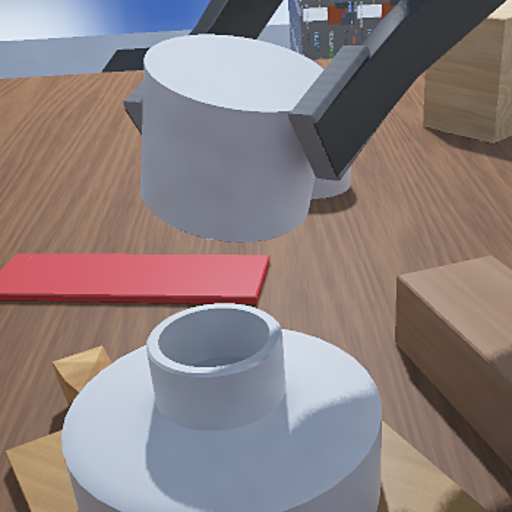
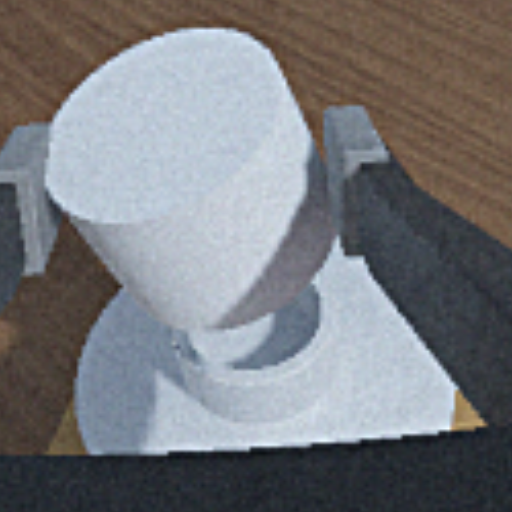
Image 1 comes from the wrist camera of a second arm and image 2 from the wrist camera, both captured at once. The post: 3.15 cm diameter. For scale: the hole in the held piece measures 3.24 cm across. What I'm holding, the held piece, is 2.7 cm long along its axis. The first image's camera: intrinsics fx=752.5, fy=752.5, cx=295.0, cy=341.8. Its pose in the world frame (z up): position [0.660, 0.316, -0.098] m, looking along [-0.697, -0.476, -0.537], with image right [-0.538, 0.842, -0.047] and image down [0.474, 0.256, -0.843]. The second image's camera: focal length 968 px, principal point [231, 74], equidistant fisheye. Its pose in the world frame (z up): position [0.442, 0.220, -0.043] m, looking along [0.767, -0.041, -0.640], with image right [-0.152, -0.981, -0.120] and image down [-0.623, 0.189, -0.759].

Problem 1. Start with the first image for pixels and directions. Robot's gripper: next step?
Tilt the held piece's back end 10.5° left and 9.7° farther from the camera, pivoting on its bottom. Shift the held piece 6 mm left and 5 mm closer to the camera. Then guide it straight on.
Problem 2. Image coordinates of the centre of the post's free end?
[214, 335]
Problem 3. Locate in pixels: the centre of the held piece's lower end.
[225, 195]
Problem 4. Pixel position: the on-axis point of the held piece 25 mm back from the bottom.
[238, 82]
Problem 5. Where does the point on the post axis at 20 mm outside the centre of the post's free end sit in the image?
[204, 257]
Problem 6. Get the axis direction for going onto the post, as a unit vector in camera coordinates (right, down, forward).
[0.05, 0.84, 0.54]
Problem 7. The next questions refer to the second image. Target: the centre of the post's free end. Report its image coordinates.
[252, 311]
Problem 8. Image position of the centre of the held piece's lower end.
[229, 234]
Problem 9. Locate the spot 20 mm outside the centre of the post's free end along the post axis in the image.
[240, 244]
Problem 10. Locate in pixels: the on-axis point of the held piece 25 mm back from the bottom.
[164, 129]
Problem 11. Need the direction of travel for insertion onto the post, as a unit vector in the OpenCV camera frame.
[0.12, 0.76, 0.64]
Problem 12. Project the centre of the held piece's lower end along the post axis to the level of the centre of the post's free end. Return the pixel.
[250, 345]
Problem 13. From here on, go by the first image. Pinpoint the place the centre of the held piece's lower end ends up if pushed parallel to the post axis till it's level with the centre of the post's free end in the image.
[238, 322]
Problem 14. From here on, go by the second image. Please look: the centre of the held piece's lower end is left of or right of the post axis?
Left
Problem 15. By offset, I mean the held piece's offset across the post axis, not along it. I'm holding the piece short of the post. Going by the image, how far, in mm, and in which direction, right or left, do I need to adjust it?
1 mm, right
